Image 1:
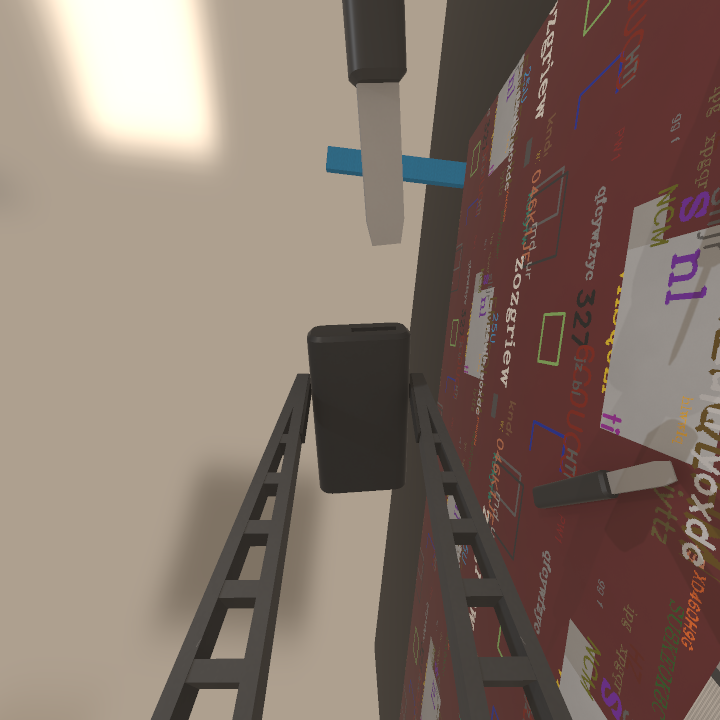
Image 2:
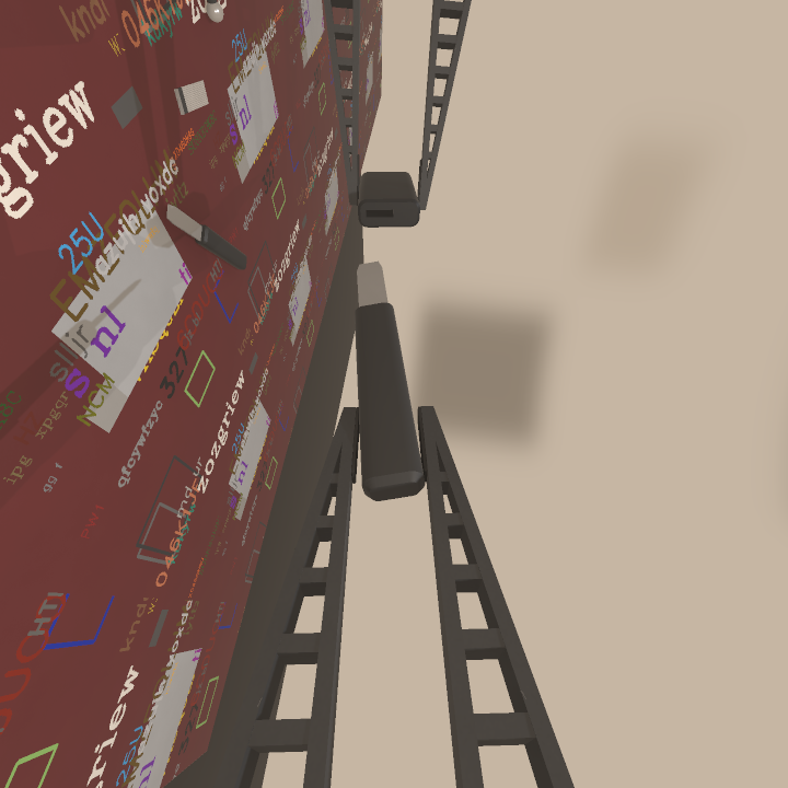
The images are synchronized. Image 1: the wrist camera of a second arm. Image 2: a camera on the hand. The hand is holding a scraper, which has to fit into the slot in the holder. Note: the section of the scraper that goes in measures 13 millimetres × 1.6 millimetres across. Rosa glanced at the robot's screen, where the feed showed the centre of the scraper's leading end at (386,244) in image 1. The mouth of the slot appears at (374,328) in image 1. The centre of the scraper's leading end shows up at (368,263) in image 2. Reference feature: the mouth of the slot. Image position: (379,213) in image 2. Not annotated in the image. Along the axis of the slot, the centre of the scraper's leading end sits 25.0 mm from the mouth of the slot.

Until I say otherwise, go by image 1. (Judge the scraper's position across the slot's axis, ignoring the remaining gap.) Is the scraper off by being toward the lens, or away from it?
Away from the lens, 17.8 mm.

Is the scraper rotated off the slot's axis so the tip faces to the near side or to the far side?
Near side

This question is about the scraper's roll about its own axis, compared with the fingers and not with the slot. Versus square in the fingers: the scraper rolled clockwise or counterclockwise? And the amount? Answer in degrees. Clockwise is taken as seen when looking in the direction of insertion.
Counterclockwise, 8 degrees

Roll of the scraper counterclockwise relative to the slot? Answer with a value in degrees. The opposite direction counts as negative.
8

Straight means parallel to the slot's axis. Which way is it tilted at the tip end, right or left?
right

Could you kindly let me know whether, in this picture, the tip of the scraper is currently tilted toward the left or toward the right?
The tip is tilted toward the right.

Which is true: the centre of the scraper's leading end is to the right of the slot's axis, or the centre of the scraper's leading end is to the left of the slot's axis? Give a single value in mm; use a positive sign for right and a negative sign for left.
4.2
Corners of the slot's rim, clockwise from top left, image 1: (351,328), (396,326), (398,329), (351,331)
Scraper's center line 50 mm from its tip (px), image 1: (376,70)
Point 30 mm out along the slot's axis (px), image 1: (373,232)
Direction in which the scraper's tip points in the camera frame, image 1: [0.08, 0.94, 0.34]
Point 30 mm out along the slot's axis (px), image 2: (380,233)
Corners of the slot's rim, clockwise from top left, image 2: (365,210), (393,209), (393,217), (365,217)
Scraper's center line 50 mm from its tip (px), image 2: (375,317)
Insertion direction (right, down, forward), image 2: [-0.04, -0.66, 0.75]
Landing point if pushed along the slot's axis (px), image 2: (369,245)
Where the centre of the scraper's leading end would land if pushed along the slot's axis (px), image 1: (386,313)
